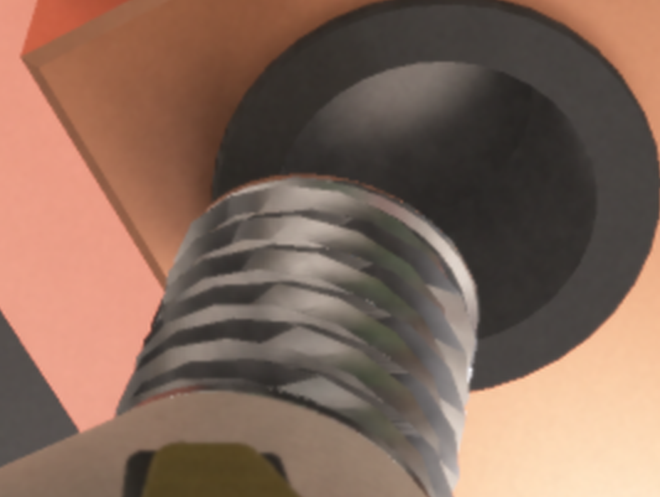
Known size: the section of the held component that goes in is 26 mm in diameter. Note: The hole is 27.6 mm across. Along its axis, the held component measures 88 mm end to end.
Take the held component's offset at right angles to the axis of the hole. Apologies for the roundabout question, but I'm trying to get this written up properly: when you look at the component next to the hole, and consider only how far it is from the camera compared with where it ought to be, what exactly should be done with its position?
Move it closer to the camera
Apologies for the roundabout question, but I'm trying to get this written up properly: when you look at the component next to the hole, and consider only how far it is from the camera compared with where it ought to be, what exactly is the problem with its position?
It's too far from the camera
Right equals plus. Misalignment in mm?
-10.3 mm
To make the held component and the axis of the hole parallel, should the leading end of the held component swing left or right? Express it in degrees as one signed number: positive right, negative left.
-17
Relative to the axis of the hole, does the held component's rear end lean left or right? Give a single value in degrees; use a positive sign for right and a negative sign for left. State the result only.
-17
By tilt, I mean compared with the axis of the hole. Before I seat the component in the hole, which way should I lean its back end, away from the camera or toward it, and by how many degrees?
Toward the camera, by 9 degrees.
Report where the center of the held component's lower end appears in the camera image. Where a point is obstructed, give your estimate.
(327, 287)
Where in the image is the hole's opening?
(433, 209)
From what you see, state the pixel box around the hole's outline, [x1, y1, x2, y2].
[275, 62, 597, 346]
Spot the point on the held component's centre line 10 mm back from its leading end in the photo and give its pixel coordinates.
(304, 370)
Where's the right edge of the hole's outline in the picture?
(594, 173)
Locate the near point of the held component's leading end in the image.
(289, 176)
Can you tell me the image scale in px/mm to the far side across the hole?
10.3
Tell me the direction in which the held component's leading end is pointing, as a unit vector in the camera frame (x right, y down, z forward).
[0.33, -0.54, 0.78]
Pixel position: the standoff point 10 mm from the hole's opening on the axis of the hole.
(452, 264)
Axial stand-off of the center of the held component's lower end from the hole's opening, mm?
6.5 mm
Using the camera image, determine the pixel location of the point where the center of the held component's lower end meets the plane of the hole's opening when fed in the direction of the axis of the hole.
(321, 251)
